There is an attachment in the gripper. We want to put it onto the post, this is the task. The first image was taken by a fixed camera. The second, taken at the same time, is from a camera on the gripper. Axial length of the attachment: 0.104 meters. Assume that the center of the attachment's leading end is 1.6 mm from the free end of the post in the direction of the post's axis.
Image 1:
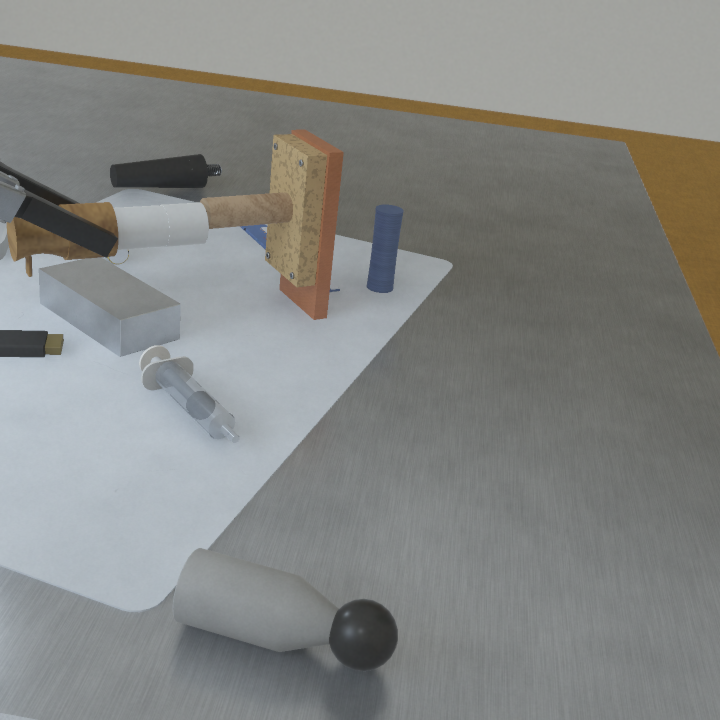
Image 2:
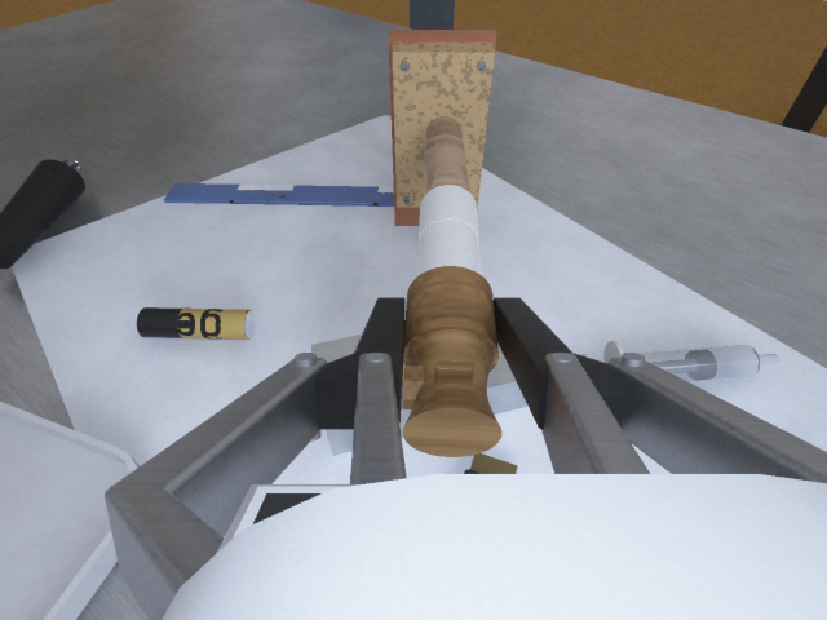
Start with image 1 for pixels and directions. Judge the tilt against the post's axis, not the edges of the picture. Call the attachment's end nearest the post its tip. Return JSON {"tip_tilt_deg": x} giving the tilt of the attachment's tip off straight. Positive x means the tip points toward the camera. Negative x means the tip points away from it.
{"tip_tilt_deg": 2}
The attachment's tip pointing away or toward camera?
toward
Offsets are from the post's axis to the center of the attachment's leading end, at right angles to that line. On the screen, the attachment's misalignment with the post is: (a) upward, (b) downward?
(b) downward
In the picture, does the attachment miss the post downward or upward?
It misses downward in the picture.
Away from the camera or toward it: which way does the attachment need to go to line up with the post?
toward
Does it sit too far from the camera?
Yes.
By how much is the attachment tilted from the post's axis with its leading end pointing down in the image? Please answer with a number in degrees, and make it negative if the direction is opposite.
1
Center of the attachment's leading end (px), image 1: [201, 223]
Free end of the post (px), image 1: [204, 213]
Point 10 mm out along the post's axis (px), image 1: [188, 215]
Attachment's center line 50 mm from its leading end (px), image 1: [114, 229]
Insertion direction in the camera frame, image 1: [0.86, -0.14, 0.49]
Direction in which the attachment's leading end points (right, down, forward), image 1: [0.88, -0.13, 0.46]
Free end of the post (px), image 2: [448, 195]
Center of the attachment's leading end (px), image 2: [448, 208]
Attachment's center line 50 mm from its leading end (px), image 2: [449, 293]
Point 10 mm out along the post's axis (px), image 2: [450, 209]
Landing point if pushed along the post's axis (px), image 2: [447, 206]
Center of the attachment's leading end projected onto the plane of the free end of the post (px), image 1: [204, 223]
